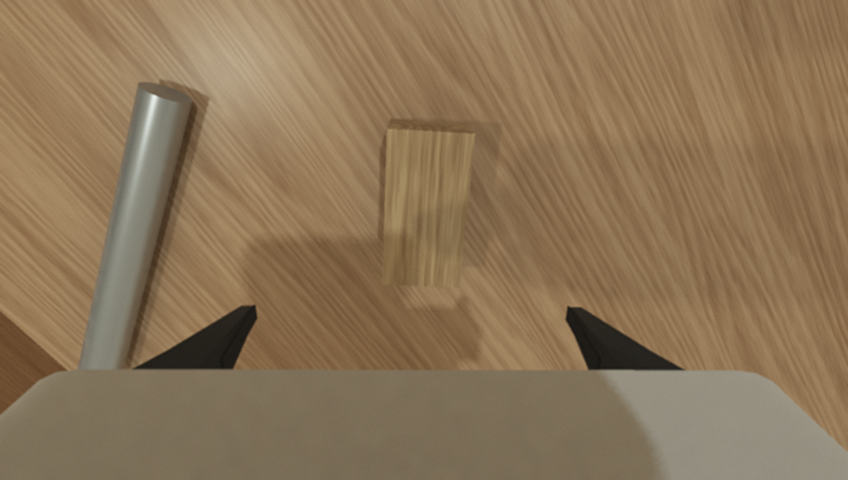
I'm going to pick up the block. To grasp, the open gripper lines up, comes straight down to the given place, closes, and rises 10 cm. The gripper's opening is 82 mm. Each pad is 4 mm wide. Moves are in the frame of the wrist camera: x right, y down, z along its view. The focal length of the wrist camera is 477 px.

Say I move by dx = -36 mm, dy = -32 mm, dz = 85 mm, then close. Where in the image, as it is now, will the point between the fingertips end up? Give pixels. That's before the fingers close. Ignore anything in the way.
[336, 211]

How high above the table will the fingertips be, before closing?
17 mm

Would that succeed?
No
